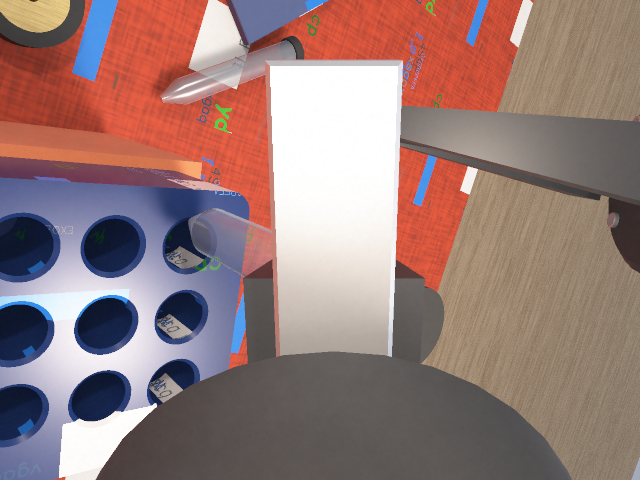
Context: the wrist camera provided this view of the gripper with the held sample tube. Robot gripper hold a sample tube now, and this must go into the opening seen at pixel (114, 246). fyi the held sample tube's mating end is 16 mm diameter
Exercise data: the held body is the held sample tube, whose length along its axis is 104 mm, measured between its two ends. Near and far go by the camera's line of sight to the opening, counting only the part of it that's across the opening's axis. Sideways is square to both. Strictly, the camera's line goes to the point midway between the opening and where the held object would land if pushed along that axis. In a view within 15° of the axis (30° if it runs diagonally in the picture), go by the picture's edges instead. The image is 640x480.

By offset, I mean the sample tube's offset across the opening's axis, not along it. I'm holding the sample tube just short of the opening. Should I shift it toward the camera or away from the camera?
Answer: I should shift it toward the camera.

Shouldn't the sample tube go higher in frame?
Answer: No
